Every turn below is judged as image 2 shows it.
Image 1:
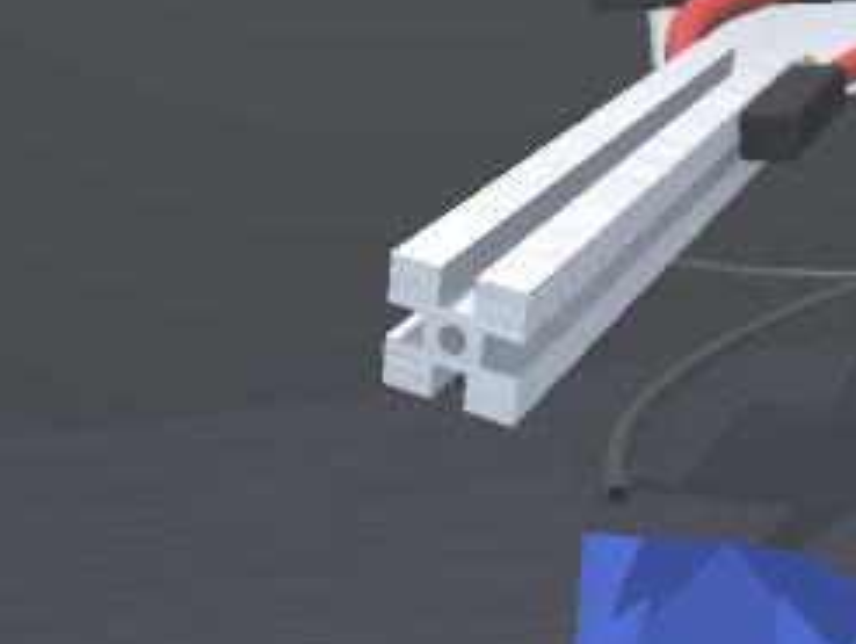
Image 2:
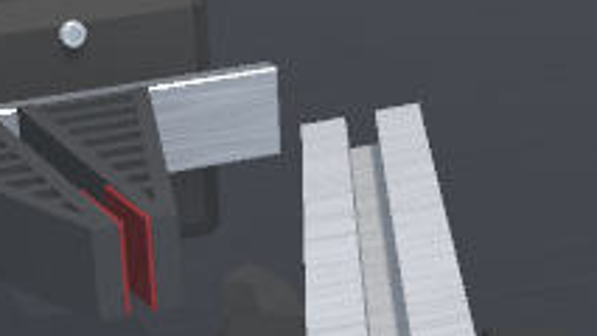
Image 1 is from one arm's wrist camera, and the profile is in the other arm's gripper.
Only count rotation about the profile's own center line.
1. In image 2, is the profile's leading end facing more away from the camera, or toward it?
Away

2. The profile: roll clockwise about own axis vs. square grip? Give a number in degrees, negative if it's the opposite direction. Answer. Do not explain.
-14

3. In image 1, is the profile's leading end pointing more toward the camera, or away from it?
Toward
